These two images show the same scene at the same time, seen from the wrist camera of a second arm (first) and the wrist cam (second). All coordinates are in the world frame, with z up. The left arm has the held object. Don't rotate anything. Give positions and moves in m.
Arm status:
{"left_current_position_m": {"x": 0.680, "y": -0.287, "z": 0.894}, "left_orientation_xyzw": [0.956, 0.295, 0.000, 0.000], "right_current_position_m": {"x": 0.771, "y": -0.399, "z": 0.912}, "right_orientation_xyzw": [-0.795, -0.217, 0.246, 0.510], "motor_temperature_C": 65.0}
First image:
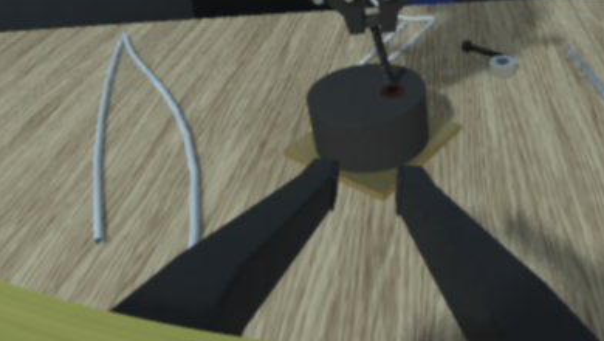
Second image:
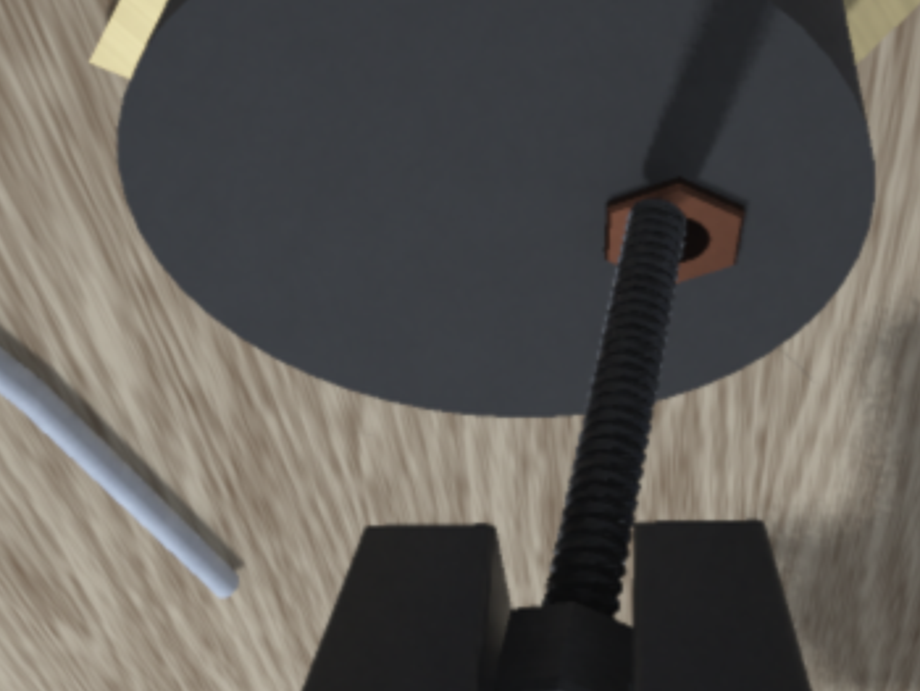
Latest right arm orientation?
[-0.795, -0.217, 0.246, 0.510]
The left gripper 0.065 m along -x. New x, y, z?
{"x": 0.615, "y": -0.287, "z": 0.894}
